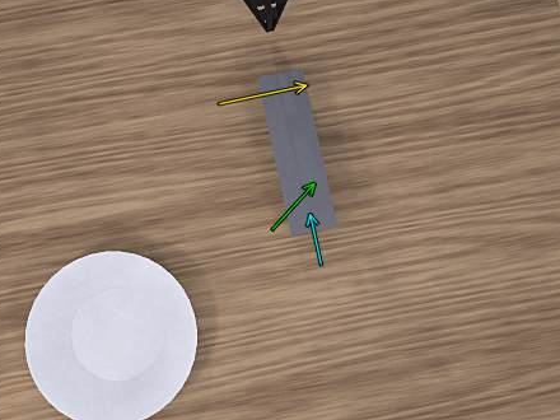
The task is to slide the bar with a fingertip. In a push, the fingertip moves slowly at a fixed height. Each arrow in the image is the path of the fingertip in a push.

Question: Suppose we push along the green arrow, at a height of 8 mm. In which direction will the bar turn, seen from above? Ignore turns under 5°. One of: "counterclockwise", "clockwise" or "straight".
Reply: counterclockwise
